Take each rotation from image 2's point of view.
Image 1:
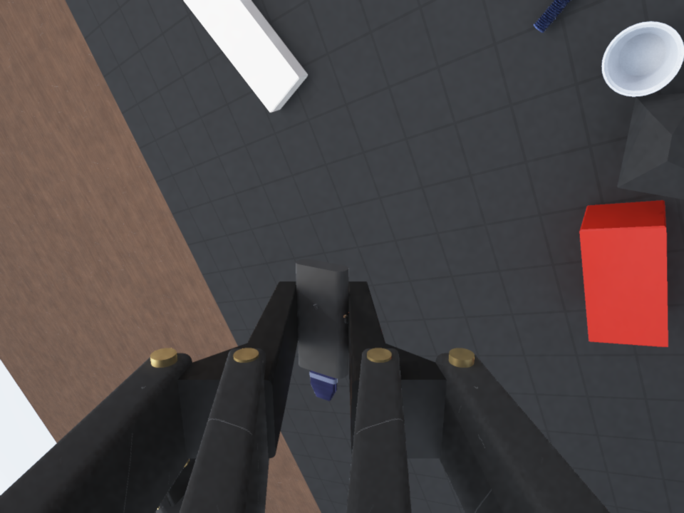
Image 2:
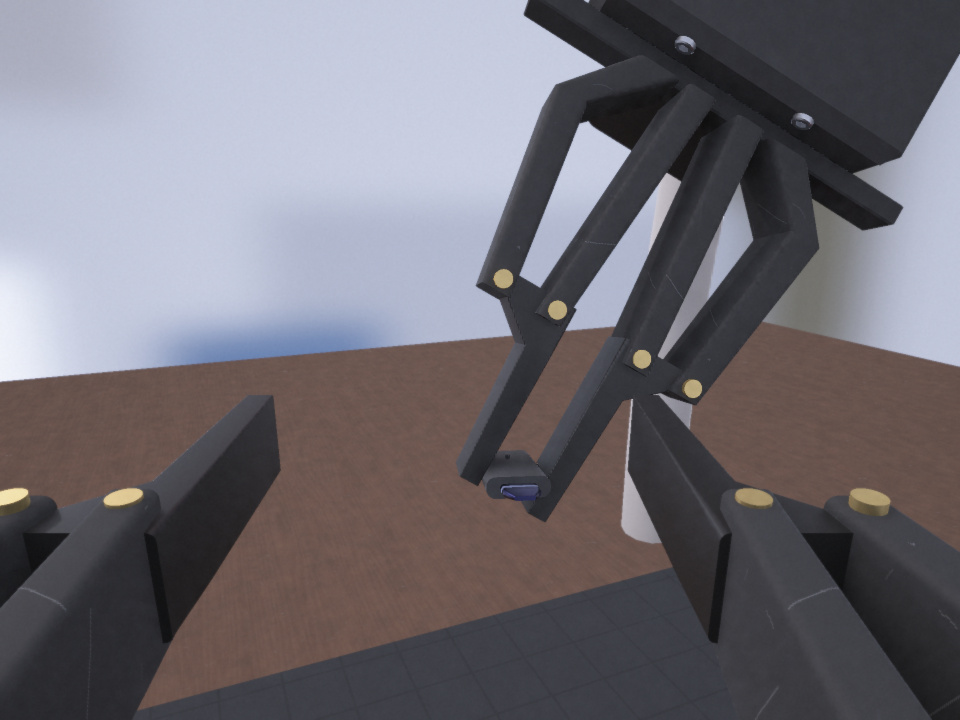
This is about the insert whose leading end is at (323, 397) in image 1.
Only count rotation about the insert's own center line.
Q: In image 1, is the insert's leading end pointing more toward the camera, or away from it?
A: Away

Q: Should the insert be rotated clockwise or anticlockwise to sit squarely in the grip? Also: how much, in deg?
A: 30° clockwise

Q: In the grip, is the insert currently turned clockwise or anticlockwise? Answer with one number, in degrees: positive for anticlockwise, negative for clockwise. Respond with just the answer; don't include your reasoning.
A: 30
